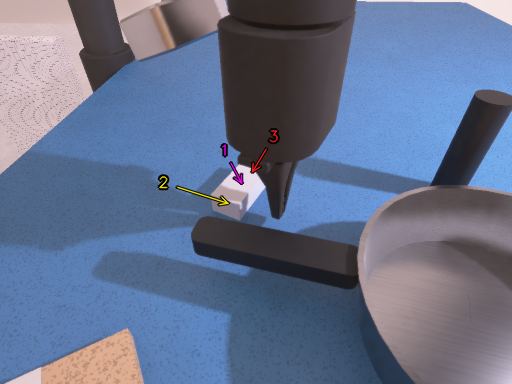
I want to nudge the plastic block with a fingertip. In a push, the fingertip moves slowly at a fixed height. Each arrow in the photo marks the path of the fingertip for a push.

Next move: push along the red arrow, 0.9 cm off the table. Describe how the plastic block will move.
It slides along with almost no turn.
